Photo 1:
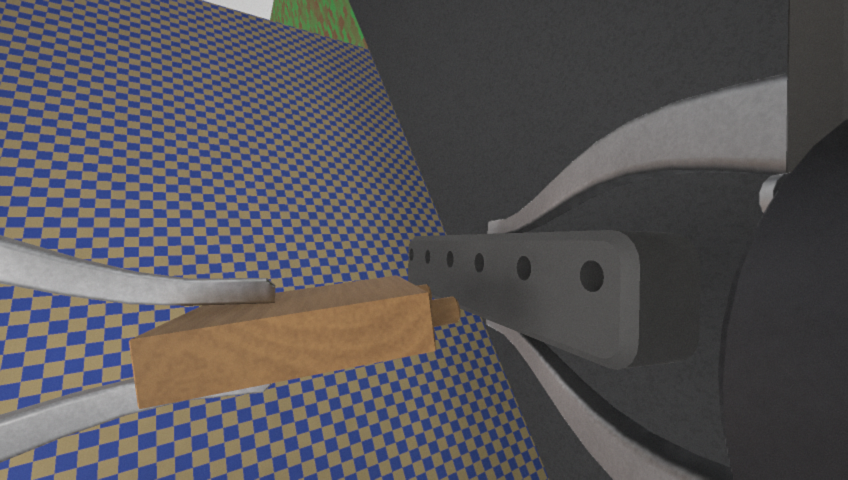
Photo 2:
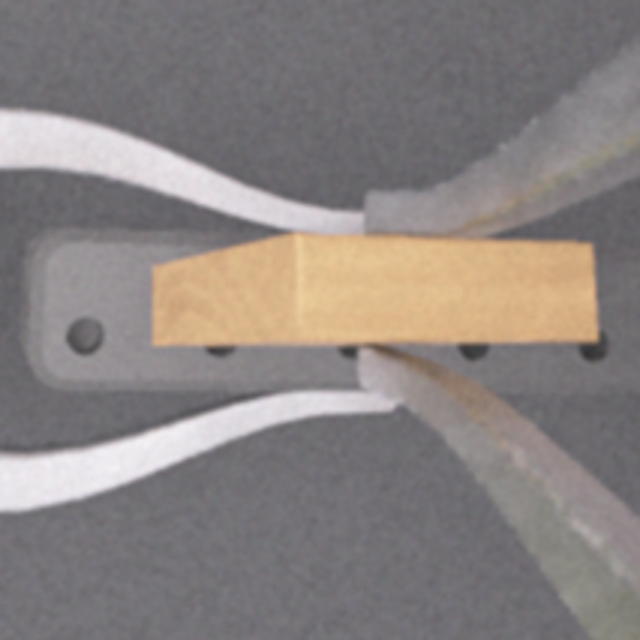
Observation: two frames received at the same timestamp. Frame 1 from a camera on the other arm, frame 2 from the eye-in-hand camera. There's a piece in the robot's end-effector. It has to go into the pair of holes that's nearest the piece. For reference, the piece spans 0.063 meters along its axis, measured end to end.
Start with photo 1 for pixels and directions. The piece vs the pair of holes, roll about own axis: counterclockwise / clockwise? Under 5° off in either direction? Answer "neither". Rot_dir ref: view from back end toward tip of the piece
neither
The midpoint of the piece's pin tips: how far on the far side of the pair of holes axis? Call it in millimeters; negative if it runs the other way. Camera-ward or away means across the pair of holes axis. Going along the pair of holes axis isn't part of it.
13.0
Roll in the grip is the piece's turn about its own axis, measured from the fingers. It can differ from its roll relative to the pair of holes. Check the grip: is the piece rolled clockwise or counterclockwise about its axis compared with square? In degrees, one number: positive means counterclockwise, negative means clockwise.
0
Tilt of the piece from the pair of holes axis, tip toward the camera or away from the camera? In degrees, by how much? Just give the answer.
toward, 8°
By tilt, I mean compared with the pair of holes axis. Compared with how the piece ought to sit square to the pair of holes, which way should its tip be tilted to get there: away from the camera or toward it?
Away from the camera
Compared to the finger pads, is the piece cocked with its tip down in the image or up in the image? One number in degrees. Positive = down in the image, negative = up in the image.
-8
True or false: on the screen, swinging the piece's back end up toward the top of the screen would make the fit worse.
False
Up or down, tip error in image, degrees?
Up 7°
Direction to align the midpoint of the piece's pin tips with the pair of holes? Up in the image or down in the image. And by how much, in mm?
up, 7.0 mm
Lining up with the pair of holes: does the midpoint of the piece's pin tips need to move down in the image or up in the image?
up
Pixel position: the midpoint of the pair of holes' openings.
(553, 271)
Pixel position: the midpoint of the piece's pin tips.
(441, 300)
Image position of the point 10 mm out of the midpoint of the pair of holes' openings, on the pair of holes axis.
(520, 271)
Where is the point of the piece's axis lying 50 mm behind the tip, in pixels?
(240, 333)
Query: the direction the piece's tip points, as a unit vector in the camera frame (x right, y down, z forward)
[0.97, -0.12, 0.23]
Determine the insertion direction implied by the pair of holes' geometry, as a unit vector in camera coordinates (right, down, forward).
[0.94, 0.02, 0.34]
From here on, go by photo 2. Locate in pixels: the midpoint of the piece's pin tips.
(254, 308)
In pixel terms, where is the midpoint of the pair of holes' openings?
(154, 337)
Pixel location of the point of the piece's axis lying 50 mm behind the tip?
(401, 294)
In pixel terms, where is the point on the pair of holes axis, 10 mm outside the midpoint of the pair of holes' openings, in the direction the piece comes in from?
(164, 344)
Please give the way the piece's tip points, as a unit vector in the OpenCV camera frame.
[-0.35, 0.16, 0.92]
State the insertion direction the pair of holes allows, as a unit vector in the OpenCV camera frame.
[-0.24, 0.02, 0.97]
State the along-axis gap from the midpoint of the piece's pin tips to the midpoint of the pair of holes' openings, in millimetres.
26.6 mm
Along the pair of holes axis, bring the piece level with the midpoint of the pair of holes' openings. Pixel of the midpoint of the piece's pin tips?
(216, 294)
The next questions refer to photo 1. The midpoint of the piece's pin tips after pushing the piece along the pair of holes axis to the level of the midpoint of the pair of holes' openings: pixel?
(525, 297)
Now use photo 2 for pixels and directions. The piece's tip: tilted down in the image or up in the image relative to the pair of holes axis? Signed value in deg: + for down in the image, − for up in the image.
8
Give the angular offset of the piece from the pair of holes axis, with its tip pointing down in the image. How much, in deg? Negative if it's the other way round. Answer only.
8
